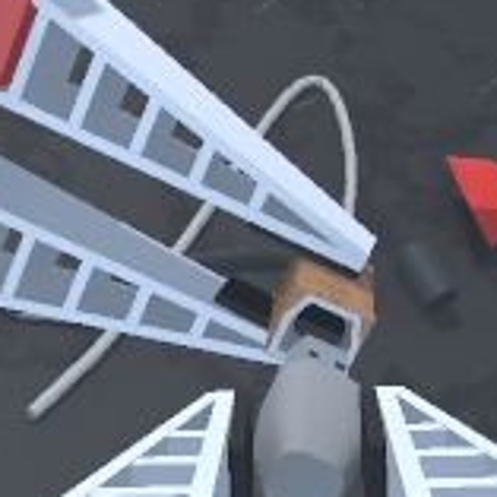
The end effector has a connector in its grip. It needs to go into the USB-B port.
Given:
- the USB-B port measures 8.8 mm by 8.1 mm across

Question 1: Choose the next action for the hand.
It's lined up and straight, so push it straight in.

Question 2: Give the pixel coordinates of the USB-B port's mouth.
(318, 337)

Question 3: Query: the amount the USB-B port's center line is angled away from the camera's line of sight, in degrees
22 degrees

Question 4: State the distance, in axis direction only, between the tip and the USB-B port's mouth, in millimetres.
10 mm

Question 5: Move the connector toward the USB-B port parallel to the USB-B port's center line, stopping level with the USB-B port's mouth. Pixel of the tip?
(318, 336)

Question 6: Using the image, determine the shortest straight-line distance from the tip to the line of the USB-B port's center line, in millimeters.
0 mm
